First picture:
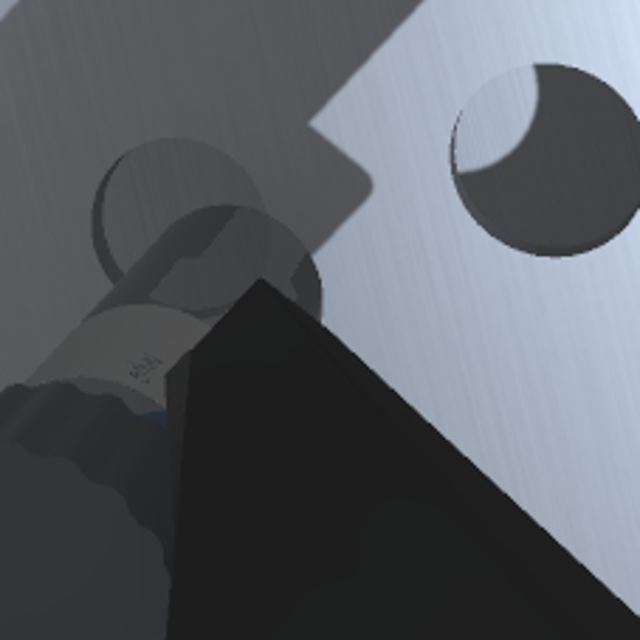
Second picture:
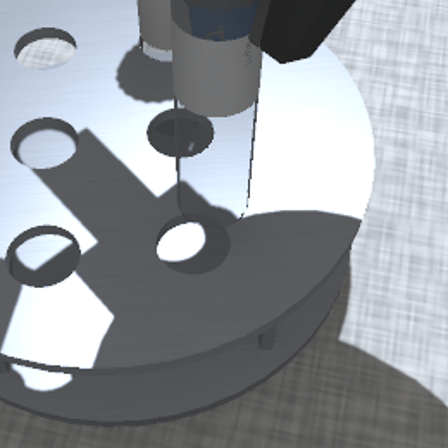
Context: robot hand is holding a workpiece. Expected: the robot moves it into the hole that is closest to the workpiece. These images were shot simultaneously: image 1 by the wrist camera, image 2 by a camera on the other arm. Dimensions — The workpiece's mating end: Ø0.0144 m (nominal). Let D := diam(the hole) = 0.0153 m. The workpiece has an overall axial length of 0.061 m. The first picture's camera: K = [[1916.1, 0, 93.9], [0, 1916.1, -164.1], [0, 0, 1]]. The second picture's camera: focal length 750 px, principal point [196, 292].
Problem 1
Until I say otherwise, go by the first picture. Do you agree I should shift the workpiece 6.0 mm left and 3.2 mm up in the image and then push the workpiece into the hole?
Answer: Not yet. Tilt the workpiece's tail end 2° left, pivoting on its tip. Then make that move, and guide it straight in.
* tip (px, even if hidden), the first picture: [233, 293]
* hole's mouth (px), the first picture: [179, 229]
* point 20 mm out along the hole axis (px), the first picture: [111, 292]
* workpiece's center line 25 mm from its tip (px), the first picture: [166, 392]
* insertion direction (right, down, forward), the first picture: [0.29, -0.03, 0.96]
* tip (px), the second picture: [212, 202]
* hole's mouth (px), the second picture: [193, 243]
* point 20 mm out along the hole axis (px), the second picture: [192, 180]
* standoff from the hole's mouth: 6.4 mm
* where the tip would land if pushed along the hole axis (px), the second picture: [212, 221]
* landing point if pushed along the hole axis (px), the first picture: [250, 272]
